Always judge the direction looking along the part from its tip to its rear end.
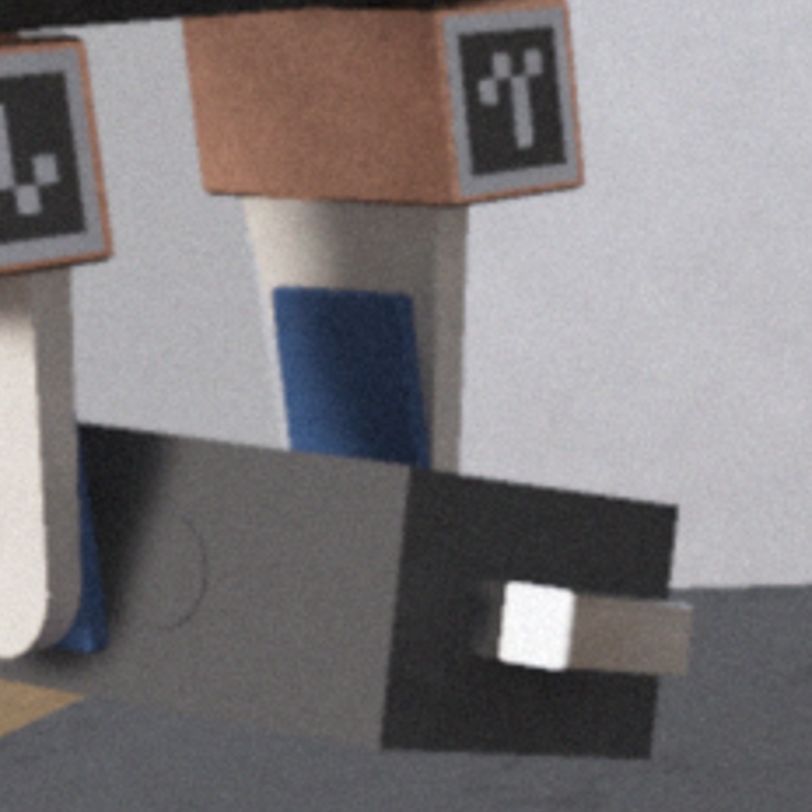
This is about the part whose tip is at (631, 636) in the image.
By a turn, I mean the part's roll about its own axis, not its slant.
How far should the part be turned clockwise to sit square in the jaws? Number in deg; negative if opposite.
-16
